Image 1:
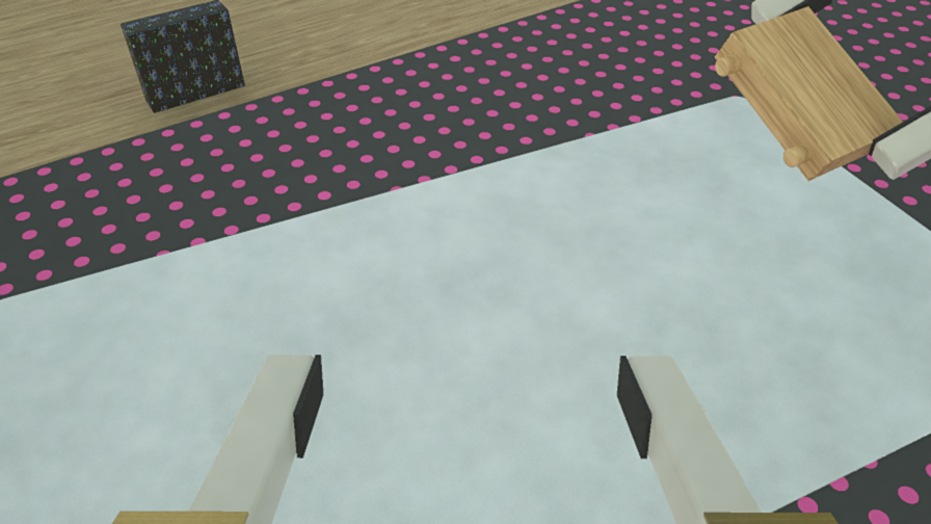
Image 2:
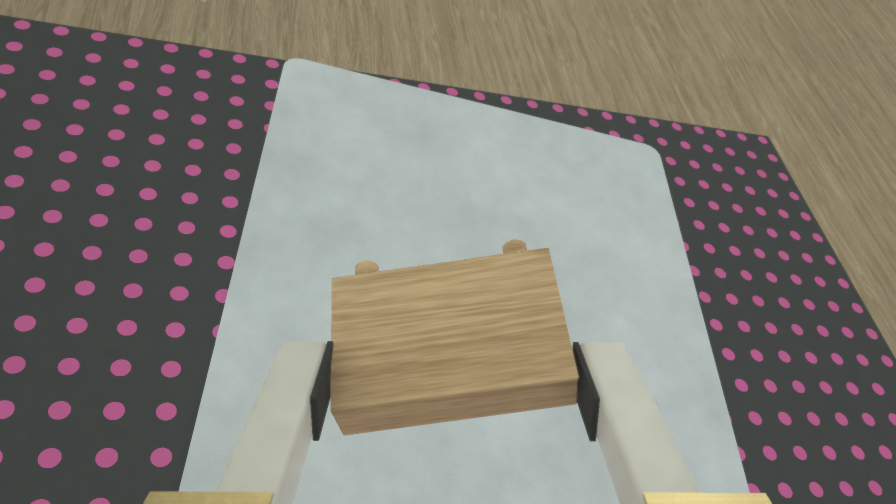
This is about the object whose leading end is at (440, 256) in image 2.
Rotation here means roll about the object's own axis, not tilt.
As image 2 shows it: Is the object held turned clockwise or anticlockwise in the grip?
Anticlockwise
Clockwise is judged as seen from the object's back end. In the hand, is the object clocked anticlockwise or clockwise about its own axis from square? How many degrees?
Anticlockwise, 7.0°
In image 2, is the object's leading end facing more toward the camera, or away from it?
Away
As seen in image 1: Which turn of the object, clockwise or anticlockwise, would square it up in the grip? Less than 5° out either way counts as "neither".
Anticlockwise
